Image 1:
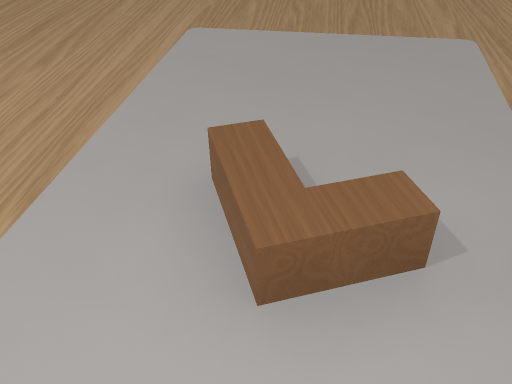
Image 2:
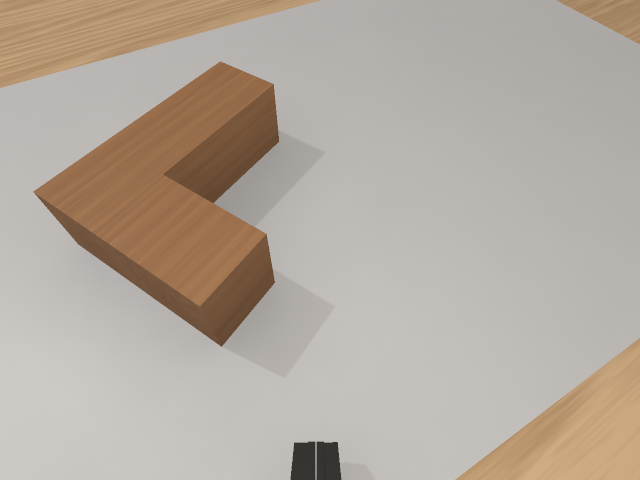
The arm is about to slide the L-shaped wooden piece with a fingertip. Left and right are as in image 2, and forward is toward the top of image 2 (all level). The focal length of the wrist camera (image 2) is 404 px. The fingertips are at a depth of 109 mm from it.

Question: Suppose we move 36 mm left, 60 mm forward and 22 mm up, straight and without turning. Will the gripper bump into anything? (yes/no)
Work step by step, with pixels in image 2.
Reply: Path of the gripper's tip: (315, 462) to (199, 235)
Height above the table: 7 mm to 29 mm
After 45 mm, a finger hits the L-shaped wooden piece at (220, 296).
Answer: yes
